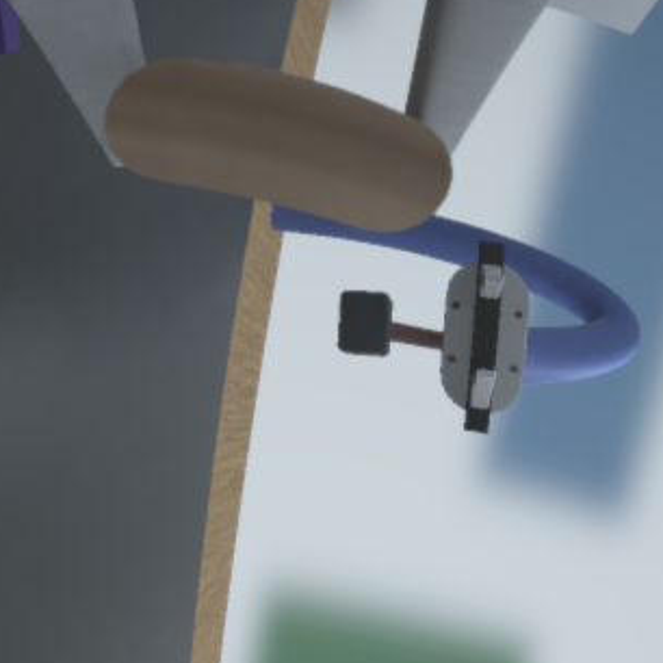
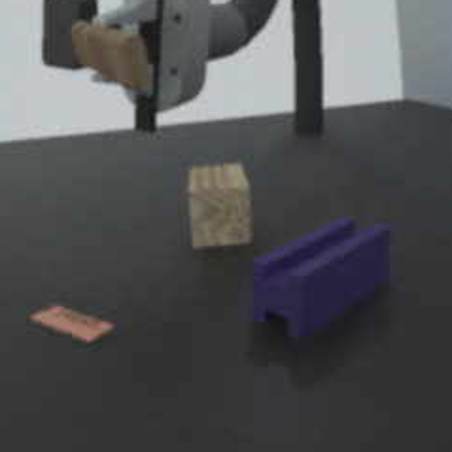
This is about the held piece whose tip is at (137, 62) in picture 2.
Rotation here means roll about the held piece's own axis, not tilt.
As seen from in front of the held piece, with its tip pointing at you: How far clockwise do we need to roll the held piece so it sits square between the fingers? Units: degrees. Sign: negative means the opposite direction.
+17
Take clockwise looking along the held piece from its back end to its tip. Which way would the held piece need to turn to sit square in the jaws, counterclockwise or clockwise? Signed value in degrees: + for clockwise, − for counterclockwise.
-17
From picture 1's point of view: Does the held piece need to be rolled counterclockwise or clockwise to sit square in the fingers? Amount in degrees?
Counterclockwise, 17°
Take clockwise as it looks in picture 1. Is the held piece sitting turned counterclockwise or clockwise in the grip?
Clockwise
